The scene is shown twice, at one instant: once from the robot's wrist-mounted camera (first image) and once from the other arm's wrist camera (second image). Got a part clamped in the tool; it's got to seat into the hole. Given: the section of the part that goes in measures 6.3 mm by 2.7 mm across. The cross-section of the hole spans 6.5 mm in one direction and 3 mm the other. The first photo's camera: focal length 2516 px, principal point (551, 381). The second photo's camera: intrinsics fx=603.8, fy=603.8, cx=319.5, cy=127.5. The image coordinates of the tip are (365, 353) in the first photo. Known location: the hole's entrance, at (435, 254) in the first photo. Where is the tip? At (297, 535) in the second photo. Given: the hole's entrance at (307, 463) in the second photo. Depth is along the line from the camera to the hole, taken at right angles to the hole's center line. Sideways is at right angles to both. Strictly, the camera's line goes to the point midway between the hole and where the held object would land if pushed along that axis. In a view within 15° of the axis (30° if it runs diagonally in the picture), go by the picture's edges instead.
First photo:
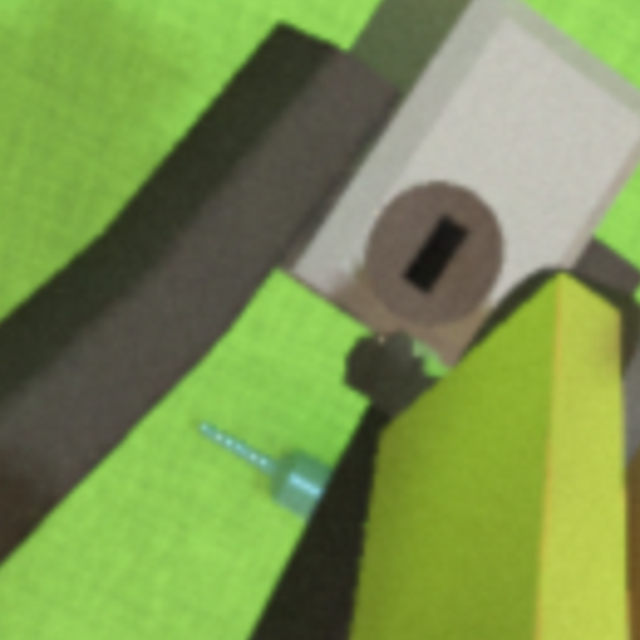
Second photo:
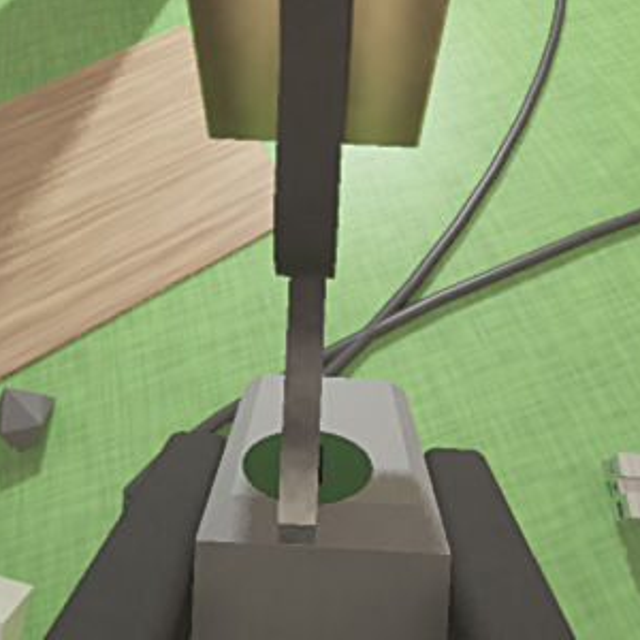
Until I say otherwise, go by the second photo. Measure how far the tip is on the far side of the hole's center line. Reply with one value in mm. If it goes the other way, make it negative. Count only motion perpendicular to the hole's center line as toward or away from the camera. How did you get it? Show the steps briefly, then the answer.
The second photo: tip at (297, 535), hole at (307, 463)
The first photo: tip at (365, 353), hole at (435, 254)
Let g be the gap along the axis, d the offset away from the second photo's camera, and s the offset to the right in the second photo
s ≈ -0.6 mm
In the second photo it looks -4.9 mm out along the axis: 0.87 g + 0.49 d = -4.9
In the first photo it looks 10.0 mm across the axis (down is positive): -0.99 d + 0.16 s = 10.0
Solving: g = 0.1 mm, d = -10.2 mm
=> -10.2
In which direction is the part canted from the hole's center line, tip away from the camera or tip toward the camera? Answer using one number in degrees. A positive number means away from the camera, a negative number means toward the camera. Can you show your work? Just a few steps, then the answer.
If it were straight, the part would be seen about 55° from end-on
It's seen about 55° from end-on
Its tail end leans 55 - 55 = 0°
=> 0
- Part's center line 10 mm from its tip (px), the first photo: (403, 376)
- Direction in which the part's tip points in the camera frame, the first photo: [-0.37, -0.19, 0.91]
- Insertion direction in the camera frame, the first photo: [-0.37, -0.19, 0.91]
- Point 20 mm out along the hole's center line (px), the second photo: (316, 251)
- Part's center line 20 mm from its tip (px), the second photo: (308, 278)
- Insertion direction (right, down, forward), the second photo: [-0.04, 1.00, 0.01]
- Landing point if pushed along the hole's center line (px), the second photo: (297, 537)
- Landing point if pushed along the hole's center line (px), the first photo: (364, 353)
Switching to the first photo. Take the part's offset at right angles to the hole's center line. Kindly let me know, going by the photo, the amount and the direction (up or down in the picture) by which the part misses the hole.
Down, 10.1 mm
